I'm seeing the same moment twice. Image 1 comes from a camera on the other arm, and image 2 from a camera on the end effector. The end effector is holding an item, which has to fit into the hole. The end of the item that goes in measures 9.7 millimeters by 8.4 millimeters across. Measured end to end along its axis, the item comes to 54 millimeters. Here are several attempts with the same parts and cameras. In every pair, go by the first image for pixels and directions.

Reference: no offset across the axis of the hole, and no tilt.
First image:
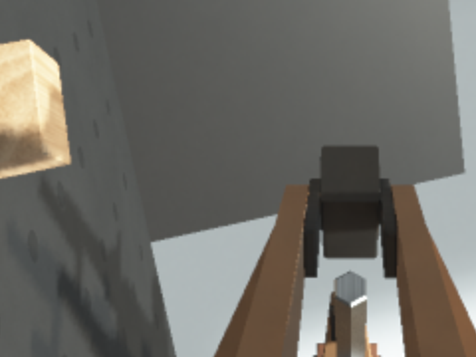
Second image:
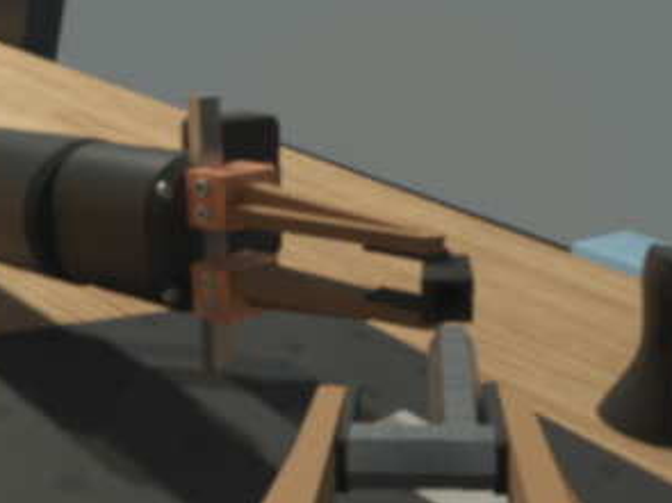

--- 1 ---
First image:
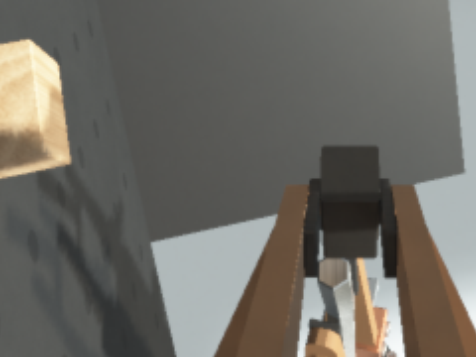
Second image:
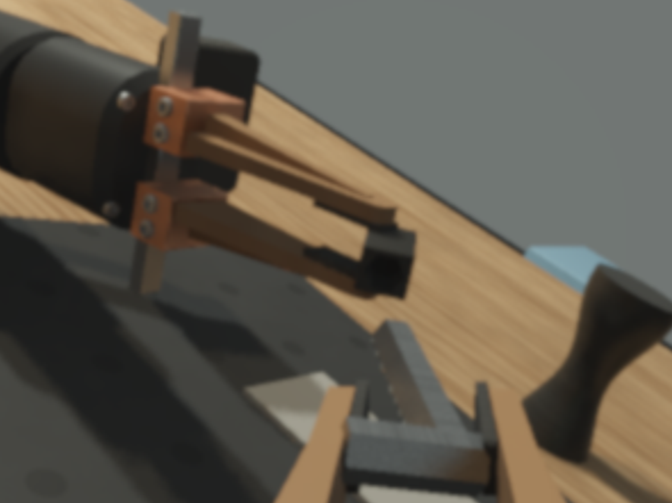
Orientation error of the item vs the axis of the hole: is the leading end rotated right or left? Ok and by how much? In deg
2° left

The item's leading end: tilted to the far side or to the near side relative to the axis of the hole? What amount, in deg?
13° to the near side

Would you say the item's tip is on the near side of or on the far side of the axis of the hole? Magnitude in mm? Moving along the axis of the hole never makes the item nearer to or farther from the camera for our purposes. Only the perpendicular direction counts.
4.2 mm to the far side
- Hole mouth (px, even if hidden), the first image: [350, 232]

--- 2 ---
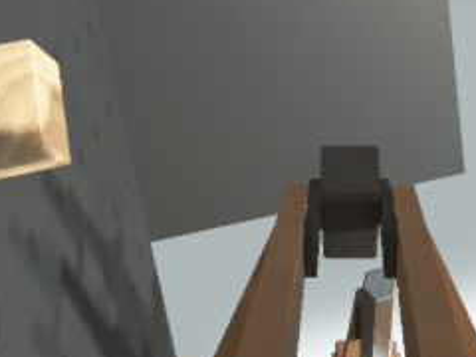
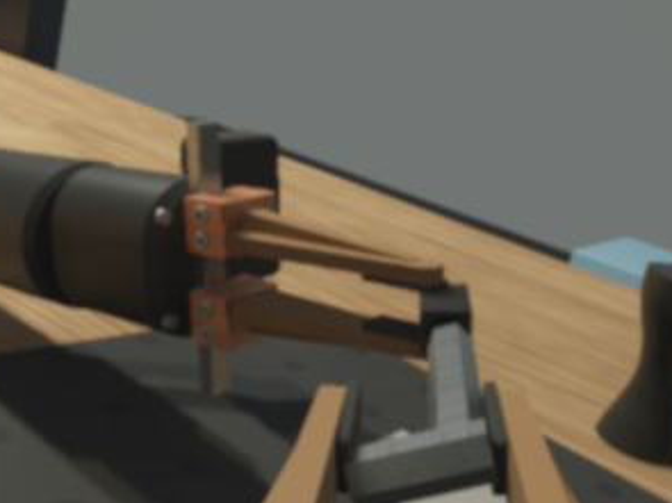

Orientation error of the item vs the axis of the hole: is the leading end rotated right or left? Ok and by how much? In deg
0°

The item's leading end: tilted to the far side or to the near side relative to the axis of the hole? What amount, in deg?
0°

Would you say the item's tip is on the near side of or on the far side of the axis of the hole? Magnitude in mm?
0.5 mm to the far side
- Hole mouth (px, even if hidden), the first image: [350, 232]

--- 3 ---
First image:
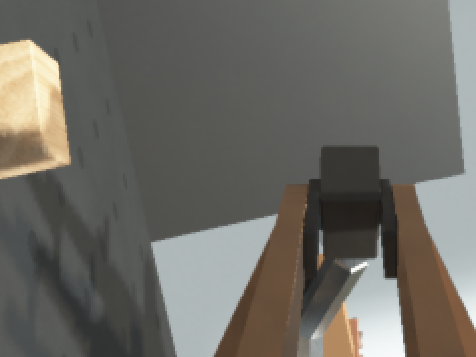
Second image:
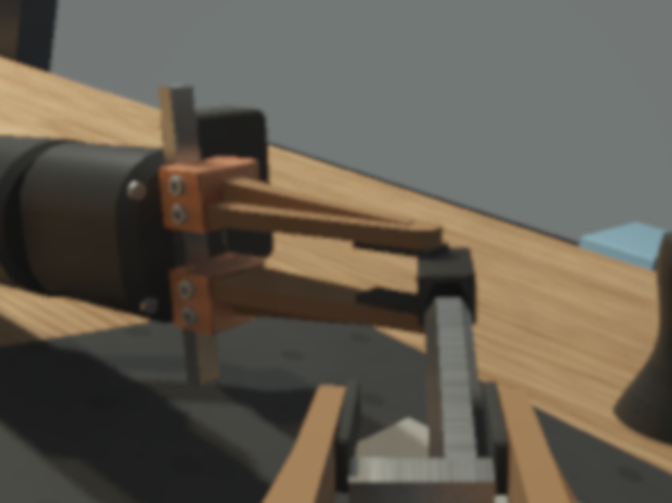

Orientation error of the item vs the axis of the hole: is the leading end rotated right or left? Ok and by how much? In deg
15° right

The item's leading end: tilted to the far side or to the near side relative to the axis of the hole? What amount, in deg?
0°

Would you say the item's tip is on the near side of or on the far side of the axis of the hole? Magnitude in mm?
0.1 mm to the near side
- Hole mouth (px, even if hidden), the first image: [350, 232]
